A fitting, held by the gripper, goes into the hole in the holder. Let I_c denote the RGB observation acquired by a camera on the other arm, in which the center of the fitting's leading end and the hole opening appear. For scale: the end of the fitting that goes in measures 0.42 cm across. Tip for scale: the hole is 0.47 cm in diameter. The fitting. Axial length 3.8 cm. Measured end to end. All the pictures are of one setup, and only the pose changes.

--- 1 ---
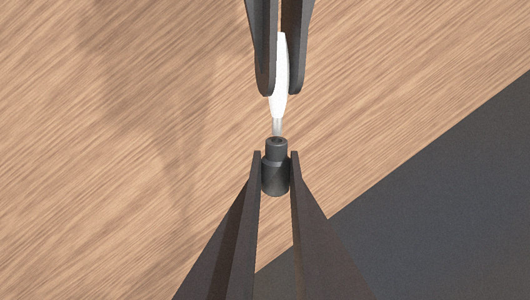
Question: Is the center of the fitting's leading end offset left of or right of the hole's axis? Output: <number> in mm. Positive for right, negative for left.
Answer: 0.0
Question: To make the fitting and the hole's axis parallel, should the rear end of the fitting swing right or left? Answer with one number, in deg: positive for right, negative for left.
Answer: 0
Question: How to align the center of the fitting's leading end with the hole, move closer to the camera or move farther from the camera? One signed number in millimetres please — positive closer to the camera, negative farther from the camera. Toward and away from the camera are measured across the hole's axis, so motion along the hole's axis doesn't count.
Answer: 0.0
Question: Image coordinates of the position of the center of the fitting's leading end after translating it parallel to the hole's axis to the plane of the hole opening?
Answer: [276, 140]
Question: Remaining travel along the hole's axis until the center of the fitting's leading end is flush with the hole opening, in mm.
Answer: 2.8 mm

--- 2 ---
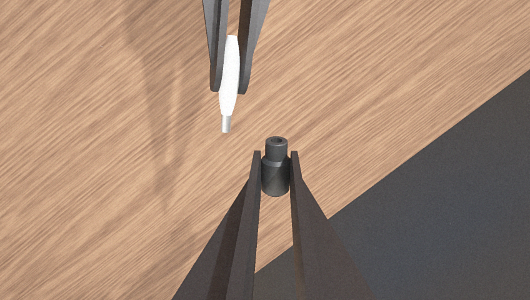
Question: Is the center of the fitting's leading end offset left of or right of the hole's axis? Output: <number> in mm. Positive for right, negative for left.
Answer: -20.9
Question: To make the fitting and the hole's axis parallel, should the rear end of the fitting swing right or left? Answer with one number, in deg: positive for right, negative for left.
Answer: -6
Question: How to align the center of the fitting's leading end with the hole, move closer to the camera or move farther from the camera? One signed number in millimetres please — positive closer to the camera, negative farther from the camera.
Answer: 8.4
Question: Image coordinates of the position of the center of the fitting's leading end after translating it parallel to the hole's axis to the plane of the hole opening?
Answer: [225, 132]
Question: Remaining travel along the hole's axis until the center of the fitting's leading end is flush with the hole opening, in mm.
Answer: 0.7 mm

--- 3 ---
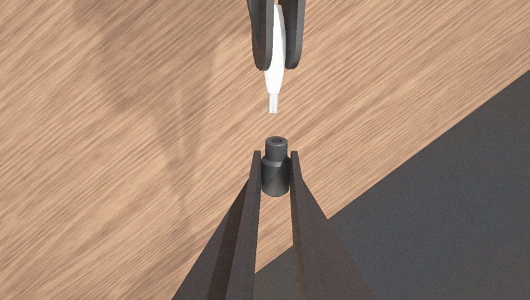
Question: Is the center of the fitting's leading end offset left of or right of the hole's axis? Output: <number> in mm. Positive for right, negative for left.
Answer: -1.8
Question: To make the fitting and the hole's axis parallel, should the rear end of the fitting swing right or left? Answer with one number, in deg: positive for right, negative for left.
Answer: -1
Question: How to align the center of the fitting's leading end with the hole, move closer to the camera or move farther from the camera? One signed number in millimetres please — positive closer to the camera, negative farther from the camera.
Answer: 0.0
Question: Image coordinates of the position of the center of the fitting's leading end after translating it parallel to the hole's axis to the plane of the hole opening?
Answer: [272, 140]
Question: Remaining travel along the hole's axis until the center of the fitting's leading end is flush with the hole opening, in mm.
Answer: 11.8 mm
